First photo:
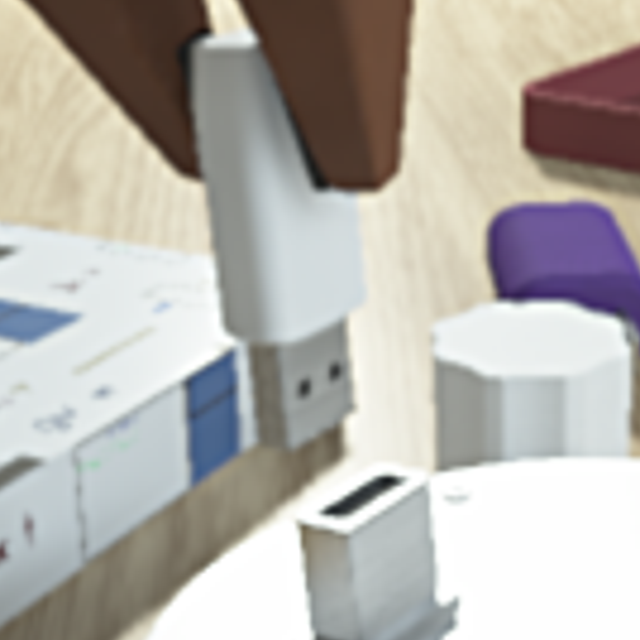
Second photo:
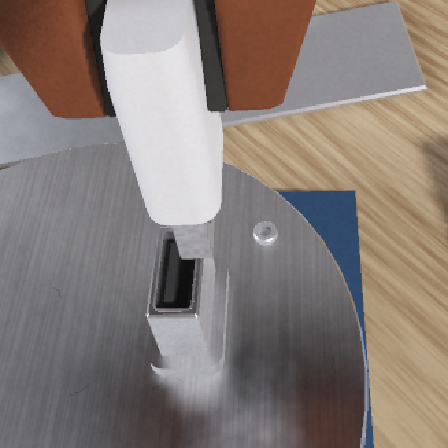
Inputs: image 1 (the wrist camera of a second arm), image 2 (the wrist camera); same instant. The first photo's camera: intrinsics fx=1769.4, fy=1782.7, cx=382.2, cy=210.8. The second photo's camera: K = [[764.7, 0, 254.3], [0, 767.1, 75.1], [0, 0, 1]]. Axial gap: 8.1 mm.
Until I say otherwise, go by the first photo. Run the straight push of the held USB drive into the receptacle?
Not yet. Move the held USB drive 5 mm right and 1 mm toward the camera. Then push it straight in.
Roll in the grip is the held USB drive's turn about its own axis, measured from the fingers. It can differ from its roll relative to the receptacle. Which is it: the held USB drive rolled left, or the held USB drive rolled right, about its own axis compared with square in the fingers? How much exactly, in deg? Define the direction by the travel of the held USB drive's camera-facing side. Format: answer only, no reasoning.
0°
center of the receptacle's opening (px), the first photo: (363, 496)
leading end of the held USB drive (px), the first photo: (308, 428)
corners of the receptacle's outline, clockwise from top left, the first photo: (307, 515), (380, 469), (418, 477), (346, 524)
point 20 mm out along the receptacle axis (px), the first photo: (344, 316)
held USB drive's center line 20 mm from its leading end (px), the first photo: (288, 245)
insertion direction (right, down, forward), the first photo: [0.10, 0.96, 0.25]
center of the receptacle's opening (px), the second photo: (177, 268)
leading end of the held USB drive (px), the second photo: (199, 221)
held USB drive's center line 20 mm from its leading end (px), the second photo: (178, 134)
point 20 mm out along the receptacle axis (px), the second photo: (153, 190)
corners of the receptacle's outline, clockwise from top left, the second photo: (164, 231), (197, 231), (190, 308), (154, 308)
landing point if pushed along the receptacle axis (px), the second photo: (206, 251)
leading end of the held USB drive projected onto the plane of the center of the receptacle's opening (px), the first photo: (316, 499)
